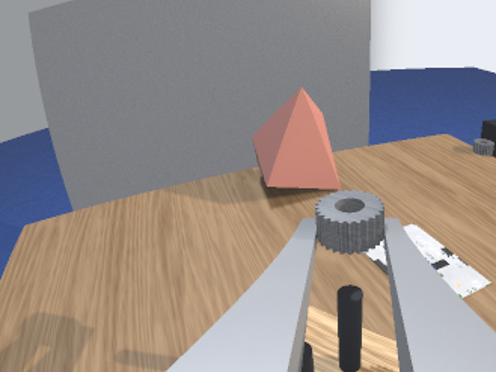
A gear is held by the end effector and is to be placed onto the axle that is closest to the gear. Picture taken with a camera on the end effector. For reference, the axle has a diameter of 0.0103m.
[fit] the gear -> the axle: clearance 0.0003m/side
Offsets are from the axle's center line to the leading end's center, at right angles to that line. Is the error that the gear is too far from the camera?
Yes
